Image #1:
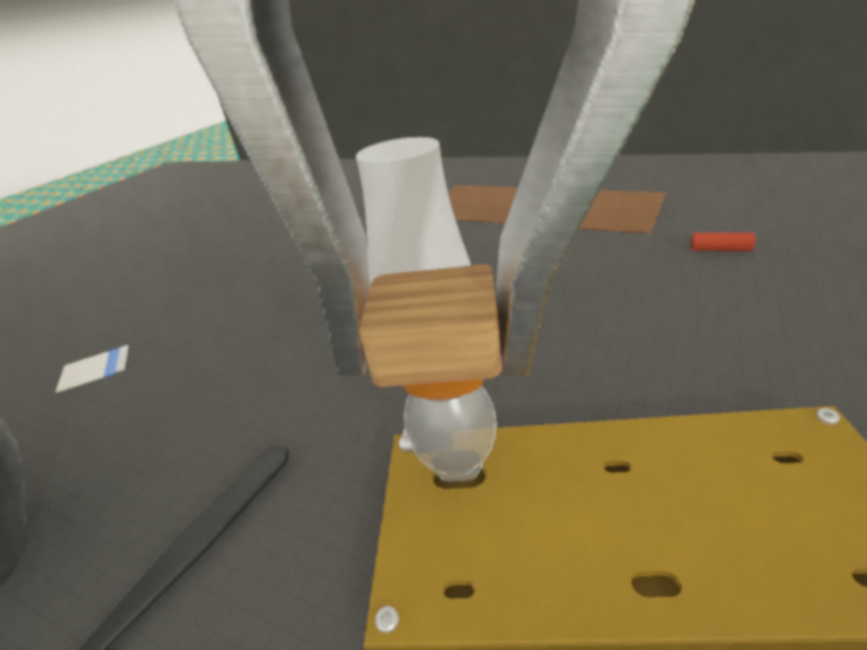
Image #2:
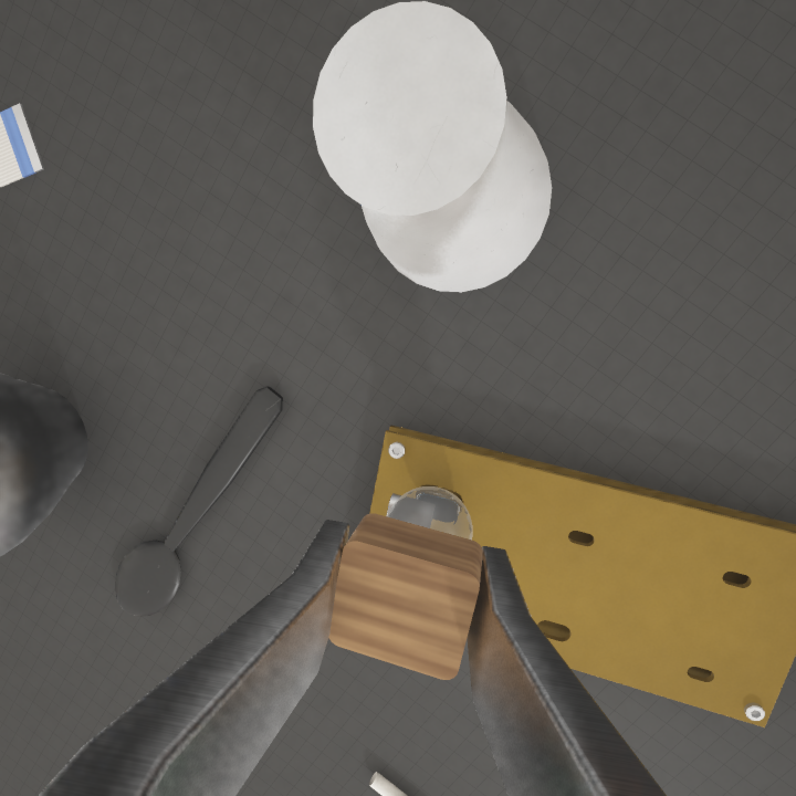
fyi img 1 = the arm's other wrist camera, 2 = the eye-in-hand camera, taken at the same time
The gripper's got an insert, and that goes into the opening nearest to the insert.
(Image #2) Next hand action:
It's lined up and straight, so push it straight in.
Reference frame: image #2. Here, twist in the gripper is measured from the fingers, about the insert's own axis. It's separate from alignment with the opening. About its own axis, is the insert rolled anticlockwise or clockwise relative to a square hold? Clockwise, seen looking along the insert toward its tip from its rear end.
clockwise
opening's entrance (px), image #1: [458, 475]
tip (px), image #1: [458, 472]
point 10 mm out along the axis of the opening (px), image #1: [455, 454]
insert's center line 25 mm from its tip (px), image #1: [449, 417]
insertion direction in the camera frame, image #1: [0.14, 0.82, 0.55]
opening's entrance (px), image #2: [438, 500]
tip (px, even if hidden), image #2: [438, 502]
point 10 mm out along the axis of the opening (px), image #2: [434, 511]
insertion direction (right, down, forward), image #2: [0.20, -0.19, 0.96]
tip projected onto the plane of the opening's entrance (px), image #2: [438, 500]
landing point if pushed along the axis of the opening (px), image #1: [458, 475]
